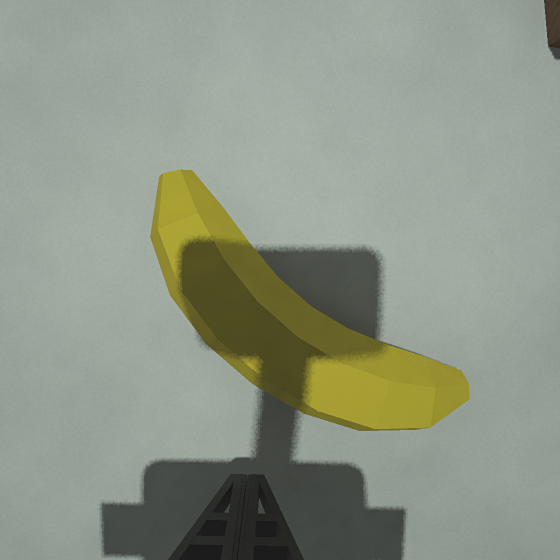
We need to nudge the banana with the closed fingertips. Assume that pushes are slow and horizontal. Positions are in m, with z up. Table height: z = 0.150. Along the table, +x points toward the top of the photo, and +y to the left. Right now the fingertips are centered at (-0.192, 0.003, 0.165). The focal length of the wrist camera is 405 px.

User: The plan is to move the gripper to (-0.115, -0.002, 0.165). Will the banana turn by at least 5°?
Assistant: Yes.

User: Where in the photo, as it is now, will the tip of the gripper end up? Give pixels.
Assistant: (261, 253)

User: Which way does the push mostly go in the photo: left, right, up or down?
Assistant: up

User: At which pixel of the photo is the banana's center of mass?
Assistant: (291, 331)

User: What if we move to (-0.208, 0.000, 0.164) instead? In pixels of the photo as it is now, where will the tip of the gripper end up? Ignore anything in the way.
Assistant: (255, 526)

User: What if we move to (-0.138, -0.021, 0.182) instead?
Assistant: (327, 340)

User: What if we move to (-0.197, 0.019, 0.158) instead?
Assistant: (203, 483)
